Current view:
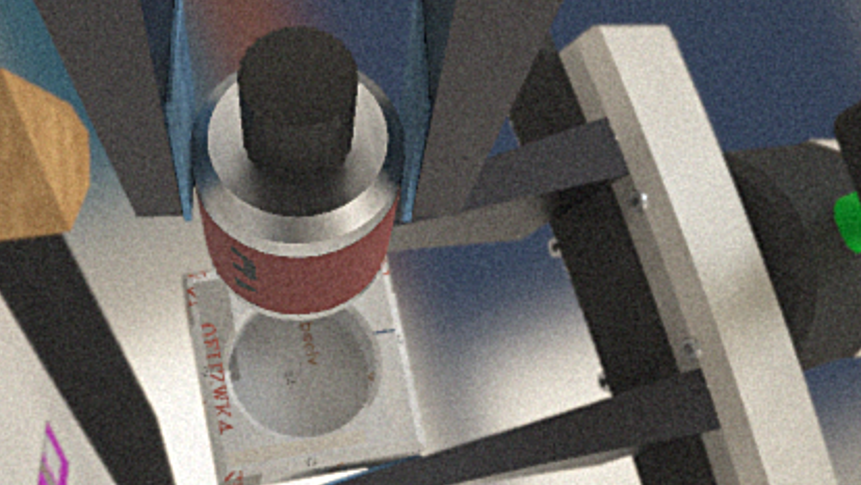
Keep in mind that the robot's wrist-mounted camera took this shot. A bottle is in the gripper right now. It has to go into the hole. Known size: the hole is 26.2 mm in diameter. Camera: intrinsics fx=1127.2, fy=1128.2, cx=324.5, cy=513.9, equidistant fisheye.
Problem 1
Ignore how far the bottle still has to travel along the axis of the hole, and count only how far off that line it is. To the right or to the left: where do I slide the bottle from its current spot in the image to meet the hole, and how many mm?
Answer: To the right, 6 mm
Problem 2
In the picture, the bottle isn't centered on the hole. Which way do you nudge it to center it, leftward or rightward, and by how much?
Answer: Rightward, 6 mm
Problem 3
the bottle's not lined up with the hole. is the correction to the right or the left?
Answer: to the right
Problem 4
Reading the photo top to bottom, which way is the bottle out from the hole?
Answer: Toward the top
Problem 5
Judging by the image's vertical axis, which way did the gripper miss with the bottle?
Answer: Up
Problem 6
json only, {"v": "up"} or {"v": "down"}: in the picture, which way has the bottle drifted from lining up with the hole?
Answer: {"v": "up"}
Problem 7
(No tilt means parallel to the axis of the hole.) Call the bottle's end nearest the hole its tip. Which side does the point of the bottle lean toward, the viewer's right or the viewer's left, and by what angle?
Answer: The viewer's right, 5°
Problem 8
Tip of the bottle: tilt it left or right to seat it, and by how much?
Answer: Left by 5°
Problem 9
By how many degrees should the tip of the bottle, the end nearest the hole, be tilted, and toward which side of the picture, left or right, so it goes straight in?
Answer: 5° to the left
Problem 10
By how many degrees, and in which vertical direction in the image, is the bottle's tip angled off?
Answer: 3° down
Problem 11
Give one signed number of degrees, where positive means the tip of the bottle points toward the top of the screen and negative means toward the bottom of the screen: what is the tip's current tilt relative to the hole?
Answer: -3
